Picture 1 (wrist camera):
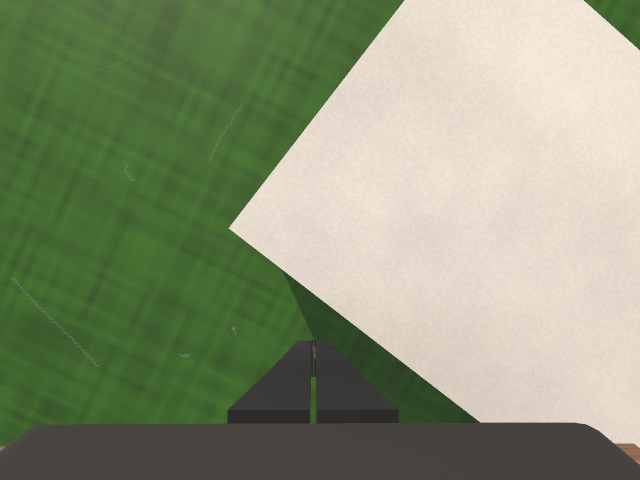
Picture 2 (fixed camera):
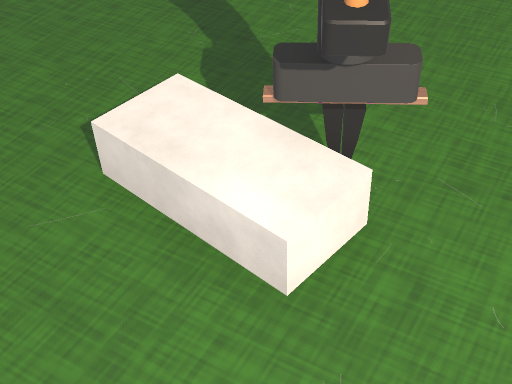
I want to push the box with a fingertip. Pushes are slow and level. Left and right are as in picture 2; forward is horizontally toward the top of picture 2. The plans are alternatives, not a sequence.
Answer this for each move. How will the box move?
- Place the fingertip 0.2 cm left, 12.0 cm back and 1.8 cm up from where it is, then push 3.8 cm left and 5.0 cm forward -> It slides along with almost no turn.
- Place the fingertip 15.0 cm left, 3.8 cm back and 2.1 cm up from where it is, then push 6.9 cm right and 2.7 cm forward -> It slides along with almost no turn.
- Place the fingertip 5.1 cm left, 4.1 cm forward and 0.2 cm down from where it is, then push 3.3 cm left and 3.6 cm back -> It slides, and turns counterclockwise by about 15° (seen from above).
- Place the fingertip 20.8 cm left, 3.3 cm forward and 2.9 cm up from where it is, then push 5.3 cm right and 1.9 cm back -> It slides along with almost no turn.
